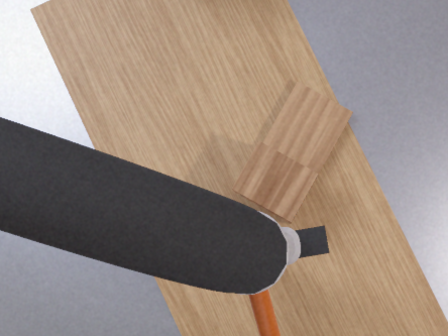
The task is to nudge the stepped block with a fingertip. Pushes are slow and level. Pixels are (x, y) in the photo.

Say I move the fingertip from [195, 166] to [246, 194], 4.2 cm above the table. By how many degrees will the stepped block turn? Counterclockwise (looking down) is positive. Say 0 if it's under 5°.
14
